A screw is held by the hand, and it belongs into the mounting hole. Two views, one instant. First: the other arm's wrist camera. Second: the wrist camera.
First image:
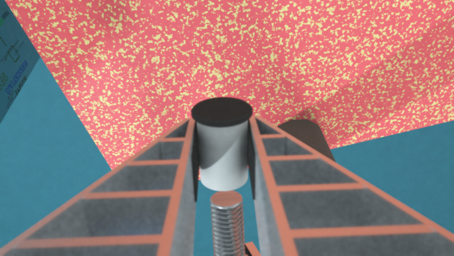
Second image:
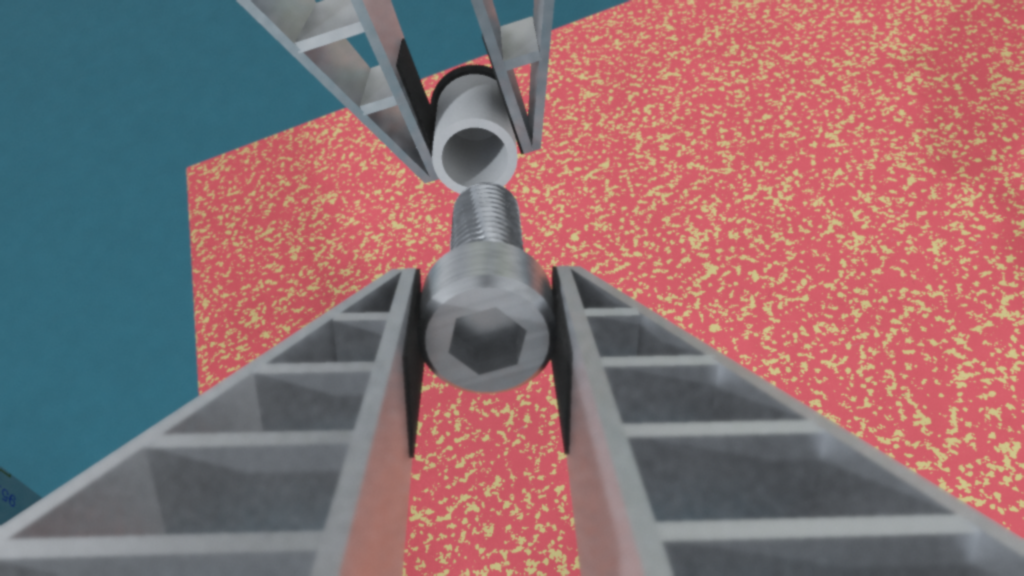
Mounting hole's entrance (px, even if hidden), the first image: x=224, y=177
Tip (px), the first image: x=226, y=197
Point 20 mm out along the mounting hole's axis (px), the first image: x=225, y=224
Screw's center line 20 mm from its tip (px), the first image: x=228, y=243
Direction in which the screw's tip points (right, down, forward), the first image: [-0.05, -0.93, -0.36]
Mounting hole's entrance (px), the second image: x=474, y=158
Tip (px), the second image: x=486, y=212
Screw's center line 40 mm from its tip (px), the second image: x=487, y=333
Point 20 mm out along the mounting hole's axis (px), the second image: x=474, y=211
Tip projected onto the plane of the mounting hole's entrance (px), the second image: x=485, y=180
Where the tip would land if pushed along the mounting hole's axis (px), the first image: x=225, y=168

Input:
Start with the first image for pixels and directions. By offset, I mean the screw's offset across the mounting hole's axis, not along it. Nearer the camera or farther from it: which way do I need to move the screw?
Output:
Nearer the camera.

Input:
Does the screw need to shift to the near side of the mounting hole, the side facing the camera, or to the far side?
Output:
near

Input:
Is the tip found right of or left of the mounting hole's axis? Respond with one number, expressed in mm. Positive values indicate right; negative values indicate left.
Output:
0.5

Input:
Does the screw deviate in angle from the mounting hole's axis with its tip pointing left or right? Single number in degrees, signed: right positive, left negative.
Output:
-1

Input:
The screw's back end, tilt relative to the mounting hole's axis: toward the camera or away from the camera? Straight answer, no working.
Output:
Toward

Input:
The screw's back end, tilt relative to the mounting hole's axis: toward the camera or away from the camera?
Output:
Toward

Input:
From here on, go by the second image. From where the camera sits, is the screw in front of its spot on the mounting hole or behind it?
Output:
behind
